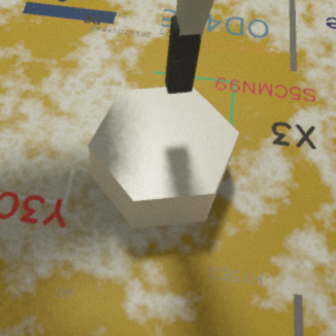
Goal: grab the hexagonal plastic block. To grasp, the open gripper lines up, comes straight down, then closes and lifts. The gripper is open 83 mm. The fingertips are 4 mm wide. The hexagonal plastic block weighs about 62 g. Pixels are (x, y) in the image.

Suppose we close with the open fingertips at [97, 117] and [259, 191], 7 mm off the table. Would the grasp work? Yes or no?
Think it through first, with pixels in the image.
Way in: clear.
The fingers overlap it by 19 mm from their tips.
Width at the pads: 55 mm
Once gripped, the pads press on it head-on.
Weight: about 62 g
Center of mass: [162, 155], 8 mm horizontally from the middle of where it's gripped
The pads can hold that.
Answer: Yes
